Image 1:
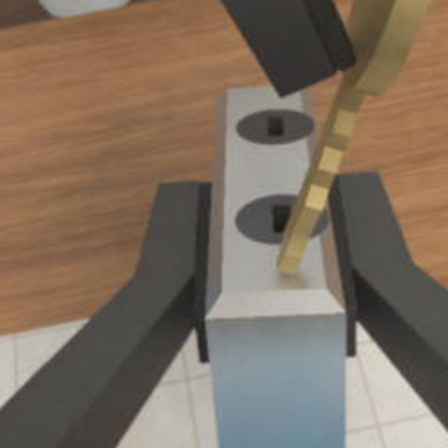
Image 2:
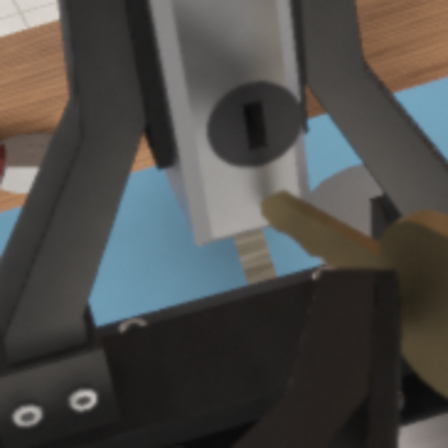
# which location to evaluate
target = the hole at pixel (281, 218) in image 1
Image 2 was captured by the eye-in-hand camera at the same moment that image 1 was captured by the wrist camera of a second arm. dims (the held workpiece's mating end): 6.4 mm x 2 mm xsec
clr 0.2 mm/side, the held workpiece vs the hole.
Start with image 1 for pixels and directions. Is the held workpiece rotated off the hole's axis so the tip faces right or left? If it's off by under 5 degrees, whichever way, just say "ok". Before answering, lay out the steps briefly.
Tip at (284, 268)
30 mm back along its center line: (374, 33)
If it were straight, that would be at (274, 30)
The difference has a component of 101.9 px right
At about 9.61 px/mm, that's 101.9 / 9.61 = 10.6 mm
Its rear end leans asin(10.6 / 30) = 21° that way, so its tip points left
Answer: left
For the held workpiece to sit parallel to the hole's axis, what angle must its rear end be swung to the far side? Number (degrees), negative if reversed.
-6
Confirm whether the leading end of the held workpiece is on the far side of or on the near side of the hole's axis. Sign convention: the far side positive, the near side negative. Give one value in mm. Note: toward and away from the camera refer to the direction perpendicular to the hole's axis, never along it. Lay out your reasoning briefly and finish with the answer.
Image 1: tip at (284, 268), hole at (281, 218)
Image 2: tip at (266, 205), hole at (255, 125)
Let g be the gap along the axis, d the offset away from image 1's camera, and s the offset to the right in image 1
s ≈ 0.1 mm
In image 1 it looks -6.0 mm out along the axis: 0.84 g + 0.53 d = -6.0
In image 2 it looks 9.8 mm out along the axis: 0.56 g - 0.78 d + 0.26 s = 9.8
Solving: g = 0.5 mm, d = -12.2 mm
Answer: -12.2
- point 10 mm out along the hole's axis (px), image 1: (278, 151)
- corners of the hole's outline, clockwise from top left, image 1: (271, 205), (290, 204), (292, 232), (273, 233)
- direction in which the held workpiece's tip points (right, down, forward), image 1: [-0.29, 0.87, 0.39]
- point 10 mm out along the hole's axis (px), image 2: (278, 167)
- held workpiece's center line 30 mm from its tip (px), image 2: (422, 295)
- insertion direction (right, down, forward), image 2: [-0.35, -0.58, 0.74]
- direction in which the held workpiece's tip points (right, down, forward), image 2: [-0.65, -0.37, 0.66]
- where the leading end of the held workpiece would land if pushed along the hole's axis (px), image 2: (265, 203)
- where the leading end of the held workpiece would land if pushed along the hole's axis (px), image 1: (285, 272)
